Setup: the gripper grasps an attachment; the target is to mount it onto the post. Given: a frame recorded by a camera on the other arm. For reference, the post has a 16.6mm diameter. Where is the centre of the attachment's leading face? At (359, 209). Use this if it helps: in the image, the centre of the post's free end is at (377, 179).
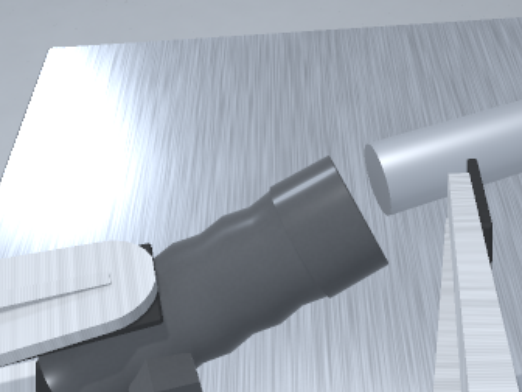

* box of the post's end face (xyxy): [364, 143, 391, 215]
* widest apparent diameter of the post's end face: 75 px
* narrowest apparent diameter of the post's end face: 17 px
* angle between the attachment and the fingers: 22 degrees
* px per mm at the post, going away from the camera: 1.0
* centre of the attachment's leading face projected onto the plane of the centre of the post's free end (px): (376, 203)

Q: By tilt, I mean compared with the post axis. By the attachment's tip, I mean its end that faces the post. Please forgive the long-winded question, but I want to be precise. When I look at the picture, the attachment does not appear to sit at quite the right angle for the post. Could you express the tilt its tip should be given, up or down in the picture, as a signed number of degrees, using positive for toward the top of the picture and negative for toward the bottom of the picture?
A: -12°

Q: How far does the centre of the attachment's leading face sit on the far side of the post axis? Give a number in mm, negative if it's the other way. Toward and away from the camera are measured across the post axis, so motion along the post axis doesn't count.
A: 8.1

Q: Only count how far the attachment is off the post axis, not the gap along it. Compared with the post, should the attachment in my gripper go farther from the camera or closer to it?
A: It should go closer to the camera.

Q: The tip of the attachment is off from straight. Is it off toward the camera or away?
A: toward

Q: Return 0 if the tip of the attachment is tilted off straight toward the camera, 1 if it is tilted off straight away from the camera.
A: 0
